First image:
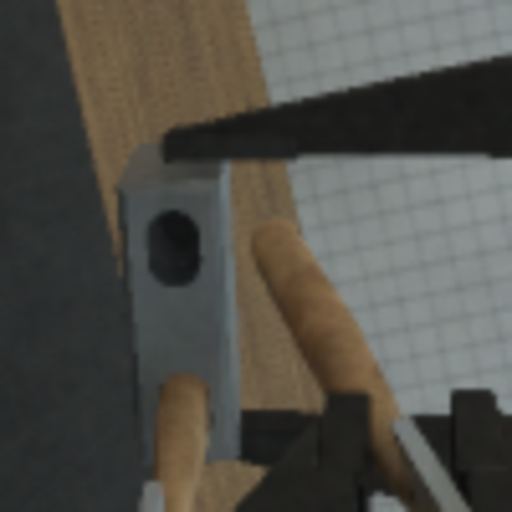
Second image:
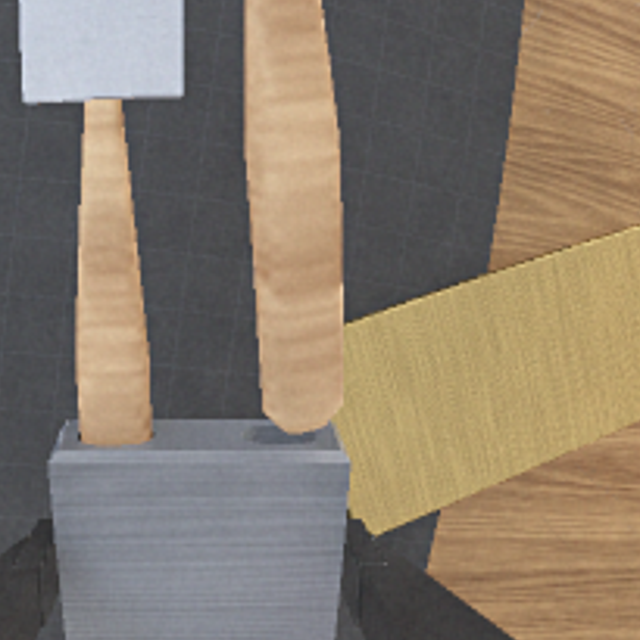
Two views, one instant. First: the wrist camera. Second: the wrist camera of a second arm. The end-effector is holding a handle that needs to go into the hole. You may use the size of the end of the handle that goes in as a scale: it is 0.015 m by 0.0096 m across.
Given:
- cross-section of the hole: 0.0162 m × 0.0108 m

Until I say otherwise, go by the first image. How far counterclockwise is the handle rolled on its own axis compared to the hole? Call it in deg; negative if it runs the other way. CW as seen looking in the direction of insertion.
17

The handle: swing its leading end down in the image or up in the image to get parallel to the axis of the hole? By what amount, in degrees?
down, 5 degrees

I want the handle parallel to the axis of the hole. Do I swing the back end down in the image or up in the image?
up

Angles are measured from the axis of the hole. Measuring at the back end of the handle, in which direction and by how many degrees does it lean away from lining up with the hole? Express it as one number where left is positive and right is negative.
-11°

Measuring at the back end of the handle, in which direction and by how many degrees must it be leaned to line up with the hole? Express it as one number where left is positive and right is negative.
+11°

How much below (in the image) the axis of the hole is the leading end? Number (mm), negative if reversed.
-2.4

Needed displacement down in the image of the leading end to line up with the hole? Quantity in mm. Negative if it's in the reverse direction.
2.4

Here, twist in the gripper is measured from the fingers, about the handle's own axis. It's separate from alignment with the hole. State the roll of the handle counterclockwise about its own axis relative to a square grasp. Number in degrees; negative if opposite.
16

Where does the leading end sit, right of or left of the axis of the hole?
right

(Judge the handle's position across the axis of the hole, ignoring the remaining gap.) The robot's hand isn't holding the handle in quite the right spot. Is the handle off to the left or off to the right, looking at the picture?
It's off to the right.

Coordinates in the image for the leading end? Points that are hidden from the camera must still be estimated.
(275, 247)

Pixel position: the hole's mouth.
(173, 249)

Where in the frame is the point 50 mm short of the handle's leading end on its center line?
(333, 347)

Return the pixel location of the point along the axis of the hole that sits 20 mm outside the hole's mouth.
(166, 276)

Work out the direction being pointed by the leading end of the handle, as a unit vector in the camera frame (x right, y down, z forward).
[-0.27, -0.43, 0.86]

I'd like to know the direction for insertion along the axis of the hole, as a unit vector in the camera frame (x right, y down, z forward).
[-0.09, -0.36, 0.93]

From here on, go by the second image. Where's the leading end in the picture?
(303, 423)

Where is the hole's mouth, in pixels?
(280, 434)

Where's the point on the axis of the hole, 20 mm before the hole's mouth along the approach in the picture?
(283, 343)

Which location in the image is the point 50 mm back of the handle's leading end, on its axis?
(293, 156)

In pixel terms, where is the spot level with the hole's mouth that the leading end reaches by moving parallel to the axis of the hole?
(300, 475)

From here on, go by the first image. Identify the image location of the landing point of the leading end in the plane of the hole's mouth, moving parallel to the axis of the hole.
(275, 234)

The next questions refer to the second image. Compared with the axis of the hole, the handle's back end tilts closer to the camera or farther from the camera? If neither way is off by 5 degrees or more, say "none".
closer

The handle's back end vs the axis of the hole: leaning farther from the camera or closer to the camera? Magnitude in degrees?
closer, 11 degrees

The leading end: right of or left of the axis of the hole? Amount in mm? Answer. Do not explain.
right, 4.5 mm

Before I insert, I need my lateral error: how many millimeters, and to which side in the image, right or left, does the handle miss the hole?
4.5 mm, right
